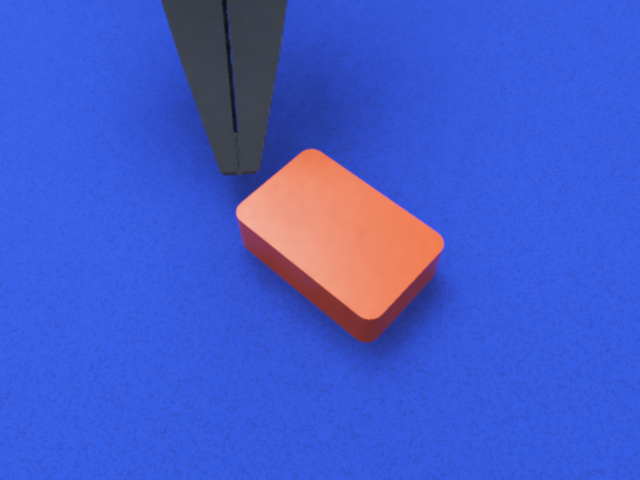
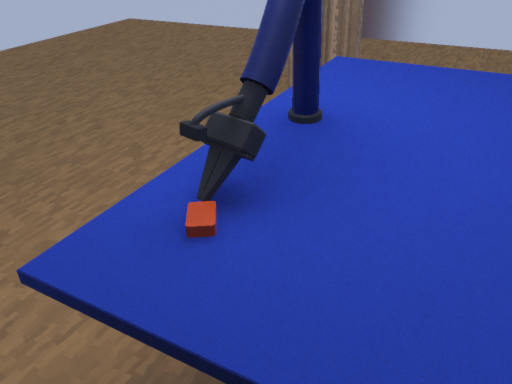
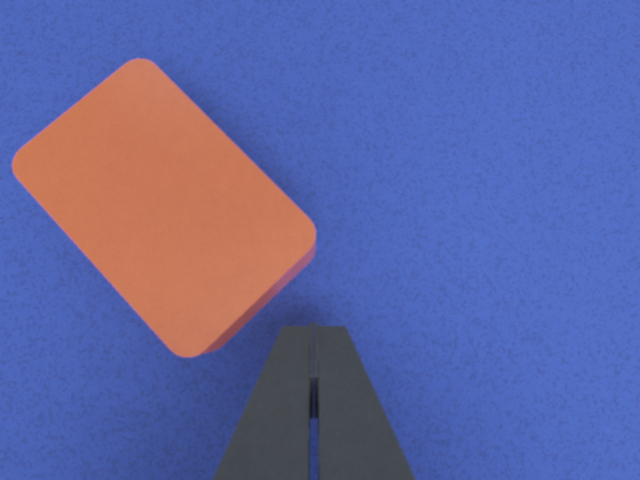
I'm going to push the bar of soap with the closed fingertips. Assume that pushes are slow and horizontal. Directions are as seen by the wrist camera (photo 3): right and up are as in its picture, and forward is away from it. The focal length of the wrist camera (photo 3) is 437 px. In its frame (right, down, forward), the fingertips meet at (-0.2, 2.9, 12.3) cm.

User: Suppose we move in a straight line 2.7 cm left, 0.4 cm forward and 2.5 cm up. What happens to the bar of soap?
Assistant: It slides along with almost no turn.

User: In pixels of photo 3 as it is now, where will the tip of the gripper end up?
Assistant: (222, 253)

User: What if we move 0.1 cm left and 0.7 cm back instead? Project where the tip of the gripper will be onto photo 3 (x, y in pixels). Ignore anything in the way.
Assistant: (311, 349)

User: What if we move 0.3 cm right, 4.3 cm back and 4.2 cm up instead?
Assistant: (325, 171)
